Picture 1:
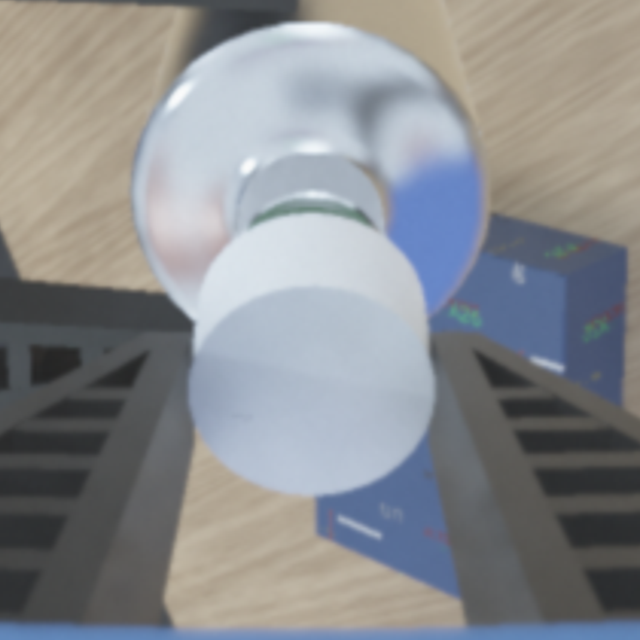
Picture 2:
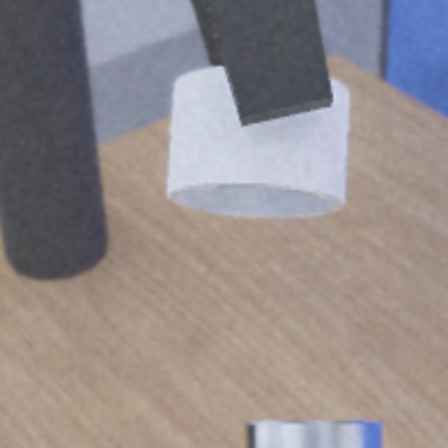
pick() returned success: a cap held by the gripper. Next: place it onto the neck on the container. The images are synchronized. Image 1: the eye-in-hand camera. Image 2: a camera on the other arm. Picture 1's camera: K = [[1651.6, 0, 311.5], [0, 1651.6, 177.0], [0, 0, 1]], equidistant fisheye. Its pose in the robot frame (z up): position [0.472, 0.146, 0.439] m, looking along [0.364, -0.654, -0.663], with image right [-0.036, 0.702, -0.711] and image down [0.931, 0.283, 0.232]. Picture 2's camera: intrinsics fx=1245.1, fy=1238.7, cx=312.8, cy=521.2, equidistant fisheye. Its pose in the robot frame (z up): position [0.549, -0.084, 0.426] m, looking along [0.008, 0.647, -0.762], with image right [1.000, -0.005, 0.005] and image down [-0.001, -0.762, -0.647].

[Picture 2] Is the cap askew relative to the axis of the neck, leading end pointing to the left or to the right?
left
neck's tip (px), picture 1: (310, 265)
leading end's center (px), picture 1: (311, 314)
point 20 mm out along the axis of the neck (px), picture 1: (310, 344)
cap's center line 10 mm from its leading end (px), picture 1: (311, 367)
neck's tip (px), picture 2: (313, 421)
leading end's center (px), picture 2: (255, 202)
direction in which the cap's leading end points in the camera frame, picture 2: [-0.05, 1.00, 0.07]
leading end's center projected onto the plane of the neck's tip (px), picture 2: (255, 421)
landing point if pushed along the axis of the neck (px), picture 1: (311, 206)
